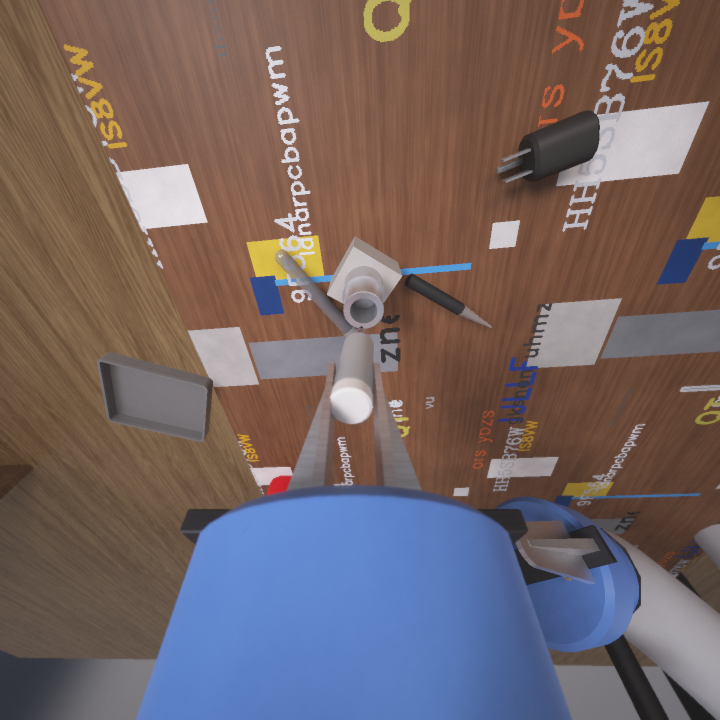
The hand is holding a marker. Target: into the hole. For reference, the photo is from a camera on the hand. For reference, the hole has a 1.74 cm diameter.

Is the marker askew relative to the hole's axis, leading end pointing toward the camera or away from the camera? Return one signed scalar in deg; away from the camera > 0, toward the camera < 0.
8

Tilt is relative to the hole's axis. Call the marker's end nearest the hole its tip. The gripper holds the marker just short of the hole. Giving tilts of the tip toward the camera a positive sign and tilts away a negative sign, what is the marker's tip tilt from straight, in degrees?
-8°

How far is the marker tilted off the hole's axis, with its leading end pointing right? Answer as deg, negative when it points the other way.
2

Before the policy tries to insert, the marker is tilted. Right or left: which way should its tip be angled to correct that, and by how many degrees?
Left, 2 degrees

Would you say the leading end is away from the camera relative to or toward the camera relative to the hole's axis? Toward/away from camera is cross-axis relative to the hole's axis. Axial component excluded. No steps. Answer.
away

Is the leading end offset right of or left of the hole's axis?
left

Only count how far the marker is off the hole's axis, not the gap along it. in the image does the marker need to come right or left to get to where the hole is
right
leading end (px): (361, 327)
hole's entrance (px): (363, 311)
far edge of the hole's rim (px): (363, 323)
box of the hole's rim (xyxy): [350, 298, 377, 323]
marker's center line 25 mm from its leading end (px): (359, 342)
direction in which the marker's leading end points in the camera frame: [0.07, -0.42, 0.91]
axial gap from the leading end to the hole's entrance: 0.0088 m
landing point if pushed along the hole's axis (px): (361, 320)
